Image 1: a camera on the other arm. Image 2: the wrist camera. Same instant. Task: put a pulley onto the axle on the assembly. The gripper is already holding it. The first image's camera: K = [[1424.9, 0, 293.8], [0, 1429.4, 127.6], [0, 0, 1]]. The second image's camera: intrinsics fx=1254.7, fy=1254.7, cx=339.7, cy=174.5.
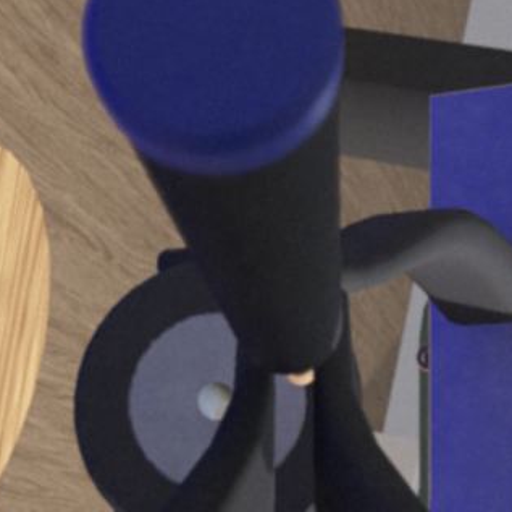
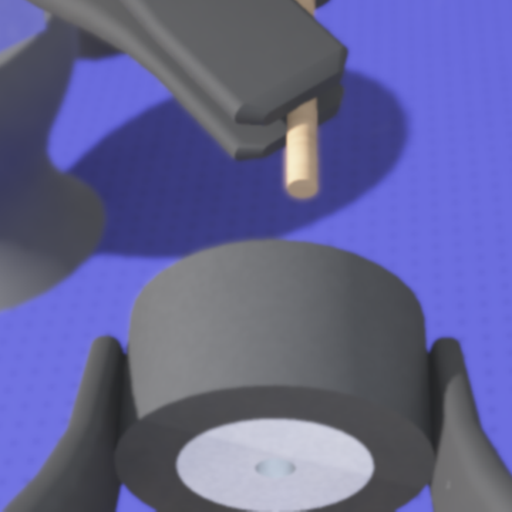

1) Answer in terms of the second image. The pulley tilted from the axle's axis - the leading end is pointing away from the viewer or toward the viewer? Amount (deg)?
1° away

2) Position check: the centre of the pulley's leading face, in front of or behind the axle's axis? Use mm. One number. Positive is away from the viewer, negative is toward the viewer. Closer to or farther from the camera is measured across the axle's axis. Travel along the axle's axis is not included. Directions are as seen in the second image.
10

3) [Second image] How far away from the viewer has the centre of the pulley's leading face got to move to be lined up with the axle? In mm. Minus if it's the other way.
-10
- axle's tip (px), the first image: (300, 368)
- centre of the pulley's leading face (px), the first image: (216, 400)
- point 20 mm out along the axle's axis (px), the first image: (305, 388)
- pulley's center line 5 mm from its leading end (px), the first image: (221, 405)
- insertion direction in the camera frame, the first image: [-0.03, -0.28, -0.96]
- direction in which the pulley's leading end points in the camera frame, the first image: [-0.05, -0.29, -0.96]
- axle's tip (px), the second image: (302, 188)
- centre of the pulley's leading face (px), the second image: (278, 323)
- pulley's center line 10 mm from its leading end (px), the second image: (276, 403)
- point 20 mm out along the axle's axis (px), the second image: (303, 343)
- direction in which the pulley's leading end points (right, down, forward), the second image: [-0.01, -0.76, 0.65]
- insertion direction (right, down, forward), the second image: [-0.02, -0.77, 0.63]
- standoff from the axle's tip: 11 mm
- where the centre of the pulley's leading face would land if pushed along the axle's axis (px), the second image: (279, 240)
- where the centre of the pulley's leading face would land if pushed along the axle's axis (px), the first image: (206, 390)

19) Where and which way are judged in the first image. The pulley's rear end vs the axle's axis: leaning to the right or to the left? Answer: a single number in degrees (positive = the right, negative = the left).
1
